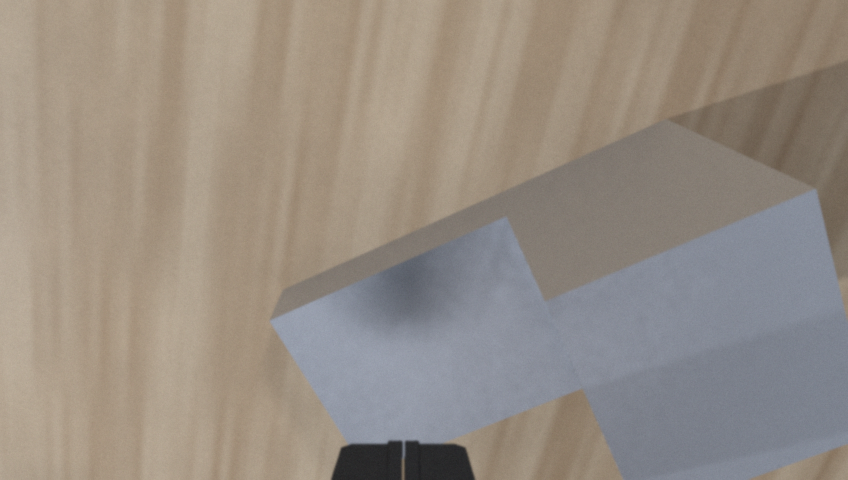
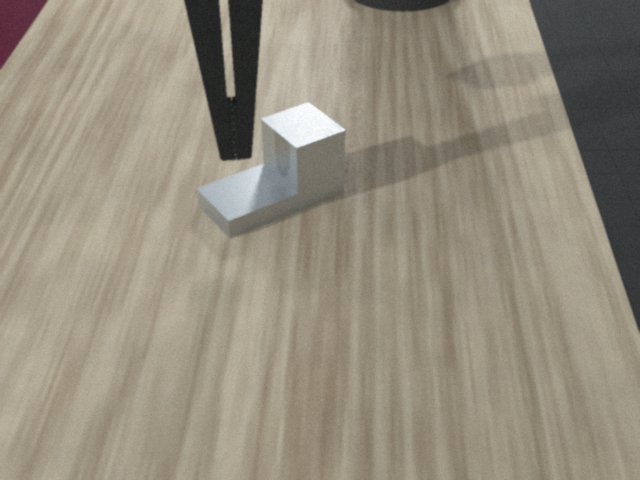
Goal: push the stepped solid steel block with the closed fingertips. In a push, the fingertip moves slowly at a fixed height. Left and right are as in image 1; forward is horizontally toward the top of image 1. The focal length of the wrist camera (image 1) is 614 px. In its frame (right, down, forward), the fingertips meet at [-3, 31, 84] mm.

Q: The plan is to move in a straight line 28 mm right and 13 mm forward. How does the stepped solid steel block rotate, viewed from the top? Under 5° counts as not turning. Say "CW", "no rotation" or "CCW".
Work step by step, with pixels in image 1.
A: The push goes from [403, 464] to [622, 378].
In image 1, it goes mostly right.
The center of mass is at [582, 308]. Projected to the push's height, it's at [621, 379].
The push's line passes through the center of mass.
Pushing right, through the center of mass, slides it with almost no turn.
Answer: no rotation

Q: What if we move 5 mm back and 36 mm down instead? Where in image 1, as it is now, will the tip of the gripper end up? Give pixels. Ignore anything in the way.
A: [405, 356]

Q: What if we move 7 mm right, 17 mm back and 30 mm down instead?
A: [444, 426]

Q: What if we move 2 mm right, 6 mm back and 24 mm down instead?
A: [417, 396]

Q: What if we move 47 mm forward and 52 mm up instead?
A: [370, 430]
